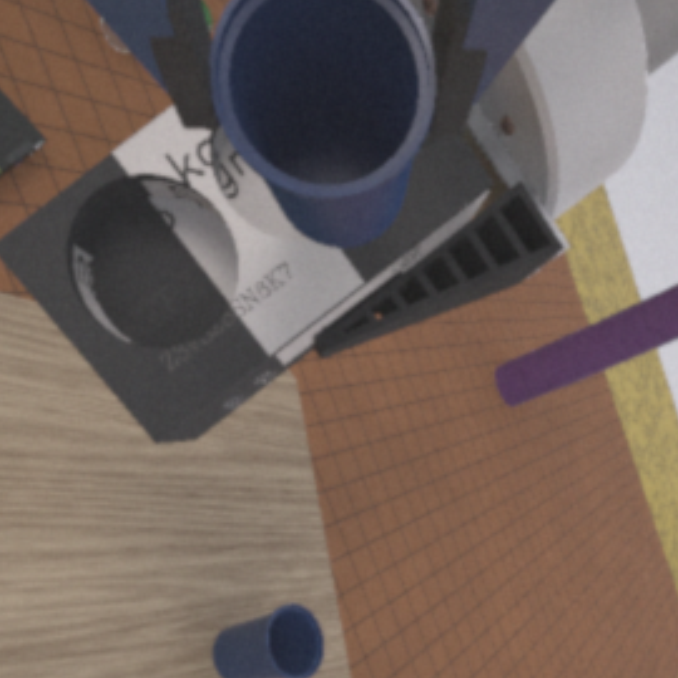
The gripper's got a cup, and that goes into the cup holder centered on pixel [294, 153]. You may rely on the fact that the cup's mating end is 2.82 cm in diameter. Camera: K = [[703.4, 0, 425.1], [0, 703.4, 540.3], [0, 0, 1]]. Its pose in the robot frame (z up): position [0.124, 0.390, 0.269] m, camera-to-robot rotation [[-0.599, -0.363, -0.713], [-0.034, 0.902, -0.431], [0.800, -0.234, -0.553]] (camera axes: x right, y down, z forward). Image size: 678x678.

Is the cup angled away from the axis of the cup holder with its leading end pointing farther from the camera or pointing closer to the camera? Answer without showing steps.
closer
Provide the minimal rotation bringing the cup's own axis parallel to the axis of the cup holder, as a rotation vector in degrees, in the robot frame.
[1, -3, 2]
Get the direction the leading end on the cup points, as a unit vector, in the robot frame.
[-0.62, -0.54, -0.56]
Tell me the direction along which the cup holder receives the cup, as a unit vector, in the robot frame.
[-0.57, -0.56, -0.60]
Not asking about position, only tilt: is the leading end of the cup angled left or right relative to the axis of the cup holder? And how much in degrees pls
right, 3.4 deg
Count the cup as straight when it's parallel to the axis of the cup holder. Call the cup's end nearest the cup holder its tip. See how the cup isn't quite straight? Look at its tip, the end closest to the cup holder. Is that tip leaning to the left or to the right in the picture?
Right
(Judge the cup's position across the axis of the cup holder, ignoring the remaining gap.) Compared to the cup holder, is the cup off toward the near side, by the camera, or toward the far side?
Toward the near side, 12 mm.
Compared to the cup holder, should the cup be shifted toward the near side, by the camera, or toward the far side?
Toward the far side, 12 mm.
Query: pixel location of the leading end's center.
[339, 178]
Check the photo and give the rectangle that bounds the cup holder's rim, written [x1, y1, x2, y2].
[209, 62, 377, 241]
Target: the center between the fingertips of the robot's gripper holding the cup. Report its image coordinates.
[324, 96]
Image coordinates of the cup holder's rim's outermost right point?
[377, 151]
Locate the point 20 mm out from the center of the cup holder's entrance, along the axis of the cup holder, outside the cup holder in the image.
[289, 117]
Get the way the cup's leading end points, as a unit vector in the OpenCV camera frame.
[-0.06, -0.13, 0.99]
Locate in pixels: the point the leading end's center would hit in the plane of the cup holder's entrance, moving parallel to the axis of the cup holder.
[339, 207]
